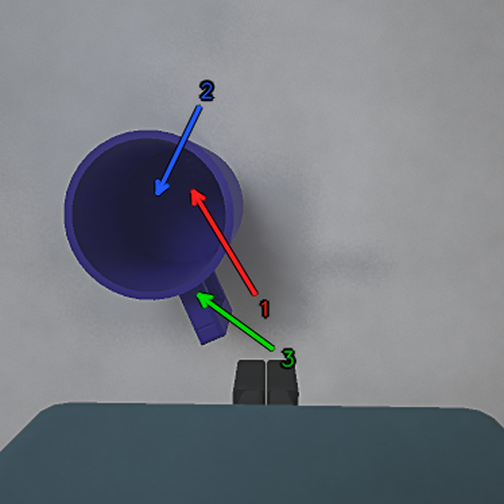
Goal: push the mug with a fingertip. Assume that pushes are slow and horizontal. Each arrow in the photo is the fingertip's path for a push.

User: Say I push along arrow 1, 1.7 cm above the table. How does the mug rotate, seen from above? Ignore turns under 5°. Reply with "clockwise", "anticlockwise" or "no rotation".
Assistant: anticlockwise
